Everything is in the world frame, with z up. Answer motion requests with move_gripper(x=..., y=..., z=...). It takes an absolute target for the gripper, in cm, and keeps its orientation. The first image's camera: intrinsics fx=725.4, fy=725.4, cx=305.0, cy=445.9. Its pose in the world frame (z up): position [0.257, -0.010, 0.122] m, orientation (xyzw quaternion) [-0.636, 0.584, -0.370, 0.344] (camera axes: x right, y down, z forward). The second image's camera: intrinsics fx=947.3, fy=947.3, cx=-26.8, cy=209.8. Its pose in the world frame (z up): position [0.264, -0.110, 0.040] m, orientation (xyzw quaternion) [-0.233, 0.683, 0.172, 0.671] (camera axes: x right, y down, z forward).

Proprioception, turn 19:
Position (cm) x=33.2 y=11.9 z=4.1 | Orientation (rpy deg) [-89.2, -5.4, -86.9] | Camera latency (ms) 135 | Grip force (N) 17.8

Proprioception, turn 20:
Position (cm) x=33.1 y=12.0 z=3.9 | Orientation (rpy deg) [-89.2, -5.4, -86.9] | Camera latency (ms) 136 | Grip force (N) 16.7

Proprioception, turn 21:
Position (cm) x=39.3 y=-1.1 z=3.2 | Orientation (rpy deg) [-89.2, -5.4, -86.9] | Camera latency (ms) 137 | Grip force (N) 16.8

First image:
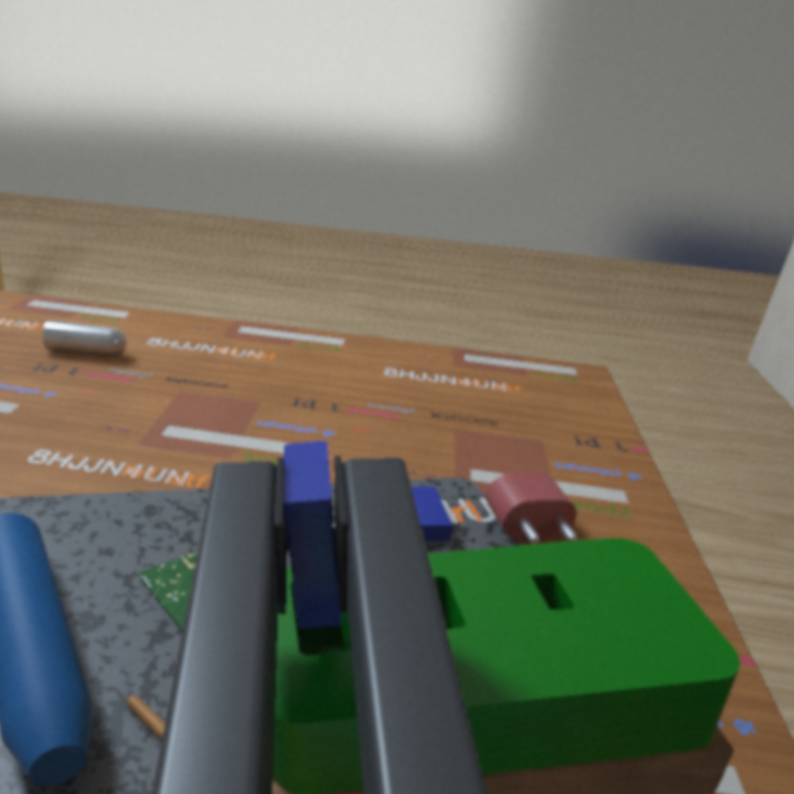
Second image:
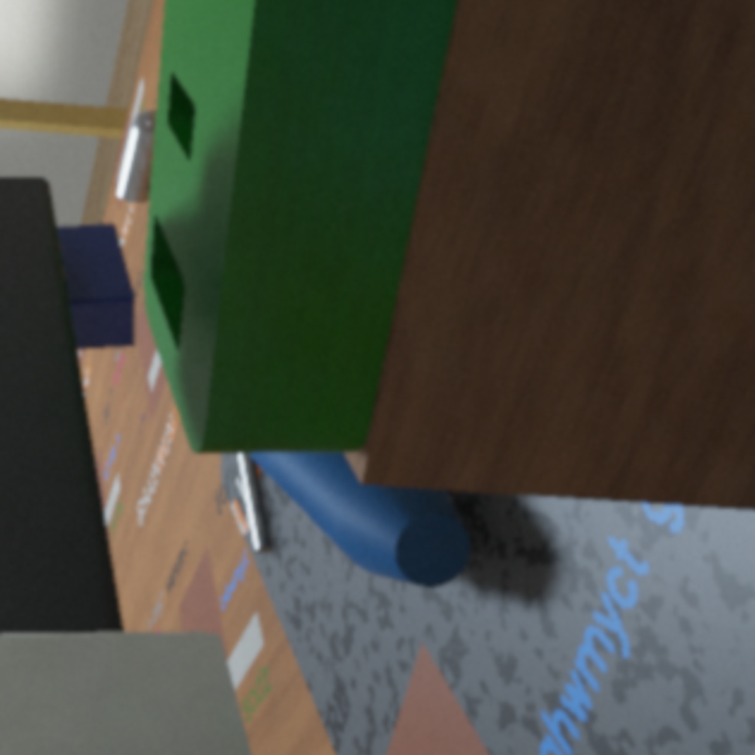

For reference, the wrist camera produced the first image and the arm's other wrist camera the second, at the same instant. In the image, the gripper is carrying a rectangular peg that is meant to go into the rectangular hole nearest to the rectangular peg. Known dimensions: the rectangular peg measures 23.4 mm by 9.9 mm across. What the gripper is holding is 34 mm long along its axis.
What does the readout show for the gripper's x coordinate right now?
39.3

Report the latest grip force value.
16.8 N

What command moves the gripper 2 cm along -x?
move_gripper(x=37.3, y=-1.1, z=3.2)

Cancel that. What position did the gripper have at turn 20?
x=33.1 y=12.0 z=3.9
